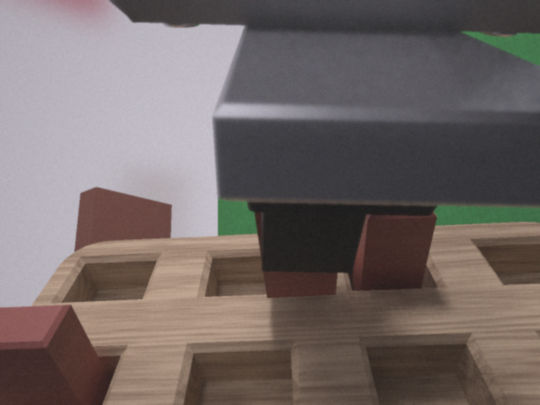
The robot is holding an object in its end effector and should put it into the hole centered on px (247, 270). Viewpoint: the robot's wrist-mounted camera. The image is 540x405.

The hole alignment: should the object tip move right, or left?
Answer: Left
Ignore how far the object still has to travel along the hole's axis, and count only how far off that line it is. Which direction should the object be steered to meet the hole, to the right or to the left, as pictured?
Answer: It should be steered to the left.
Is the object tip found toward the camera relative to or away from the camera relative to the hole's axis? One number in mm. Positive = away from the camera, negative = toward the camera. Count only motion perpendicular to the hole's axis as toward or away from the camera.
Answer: -12.0
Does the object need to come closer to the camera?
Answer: No.
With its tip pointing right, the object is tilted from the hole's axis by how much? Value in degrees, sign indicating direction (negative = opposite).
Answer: 1
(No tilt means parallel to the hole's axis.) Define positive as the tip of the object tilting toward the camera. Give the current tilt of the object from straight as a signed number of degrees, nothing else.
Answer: -10
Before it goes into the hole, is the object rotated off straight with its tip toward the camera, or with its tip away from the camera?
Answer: It's rotated with its tip away from the camera.
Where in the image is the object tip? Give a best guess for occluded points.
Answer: (300, 281)
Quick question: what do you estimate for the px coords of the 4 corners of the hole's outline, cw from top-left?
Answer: (211, 253), (285, 250), (287, 289), (203, 292)
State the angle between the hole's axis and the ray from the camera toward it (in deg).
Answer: 47
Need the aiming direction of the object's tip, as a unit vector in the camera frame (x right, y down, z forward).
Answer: [0.08, 0.72, 0.69]
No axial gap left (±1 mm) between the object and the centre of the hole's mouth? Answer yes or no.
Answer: No
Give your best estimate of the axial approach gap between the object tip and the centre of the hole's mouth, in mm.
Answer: 5.6
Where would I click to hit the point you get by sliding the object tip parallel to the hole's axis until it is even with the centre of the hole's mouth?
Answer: (300, 295)
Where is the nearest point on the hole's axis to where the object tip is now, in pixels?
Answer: (245, 256)
